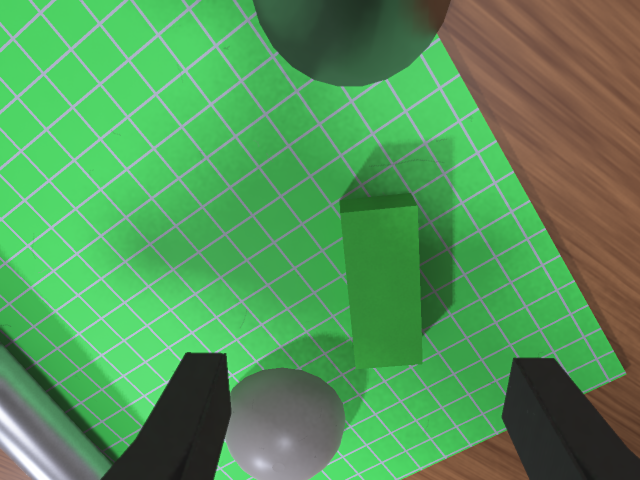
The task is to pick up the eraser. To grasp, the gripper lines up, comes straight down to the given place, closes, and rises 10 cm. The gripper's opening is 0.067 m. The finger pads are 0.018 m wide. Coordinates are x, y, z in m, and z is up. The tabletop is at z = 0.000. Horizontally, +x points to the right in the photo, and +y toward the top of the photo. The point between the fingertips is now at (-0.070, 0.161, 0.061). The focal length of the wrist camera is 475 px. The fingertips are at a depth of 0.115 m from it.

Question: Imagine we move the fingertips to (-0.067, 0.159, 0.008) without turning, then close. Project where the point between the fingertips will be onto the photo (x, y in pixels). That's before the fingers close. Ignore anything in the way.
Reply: (362, 289)

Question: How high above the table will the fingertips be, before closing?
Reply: 0.008 m

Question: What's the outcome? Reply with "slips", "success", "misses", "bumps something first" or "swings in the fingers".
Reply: success

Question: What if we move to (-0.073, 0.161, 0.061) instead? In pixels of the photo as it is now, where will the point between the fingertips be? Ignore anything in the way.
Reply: (354, 385)

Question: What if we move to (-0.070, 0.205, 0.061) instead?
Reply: (375, 214)
